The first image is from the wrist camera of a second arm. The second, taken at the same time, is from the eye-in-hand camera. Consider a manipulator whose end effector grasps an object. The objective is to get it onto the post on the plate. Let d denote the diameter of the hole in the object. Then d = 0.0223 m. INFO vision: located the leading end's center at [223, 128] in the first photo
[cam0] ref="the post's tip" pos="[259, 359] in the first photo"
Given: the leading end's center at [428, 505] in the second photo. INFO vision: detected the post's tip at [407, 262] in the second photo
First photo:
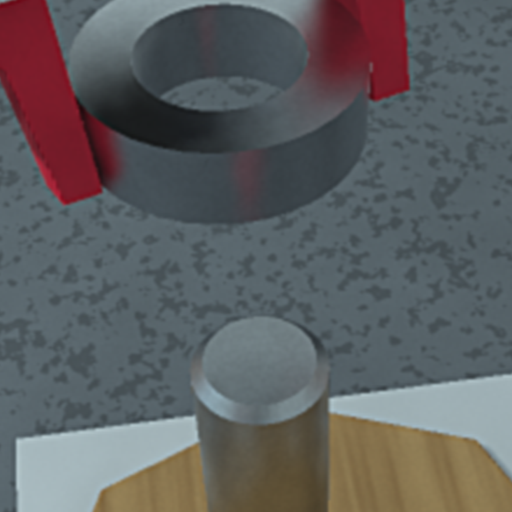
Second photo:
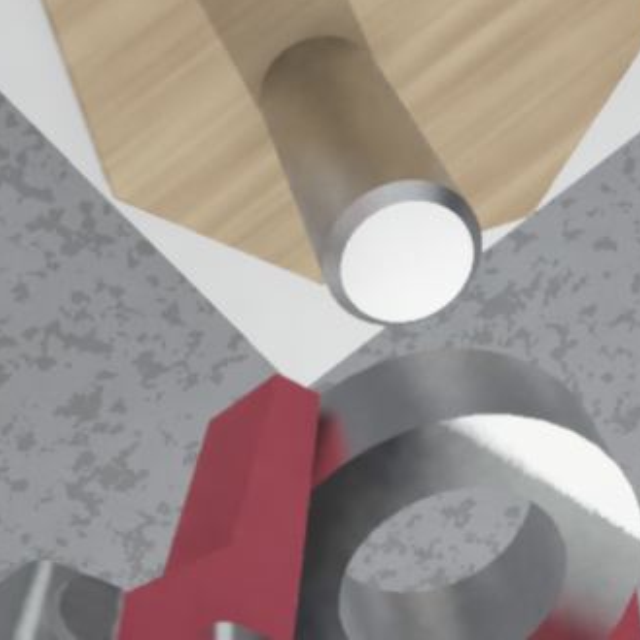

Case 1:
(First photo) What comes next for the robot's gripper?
Move the object 0.0028 m right and 0.0098 m toward the camera. Then push it straight on.
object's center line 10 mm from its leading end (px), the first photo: [219, 64]
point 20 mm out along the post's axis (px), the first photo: [253, 268]
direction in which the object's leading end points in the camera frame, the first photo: [0.03, 0.63, 0.77]
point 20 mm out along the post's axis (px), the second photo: [450, 346]
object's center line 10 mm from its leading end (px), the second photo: [451, 573]
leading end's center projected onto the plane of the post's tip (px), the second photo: [354, 320]
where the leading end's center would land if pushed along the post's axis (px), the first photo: [237, 312]
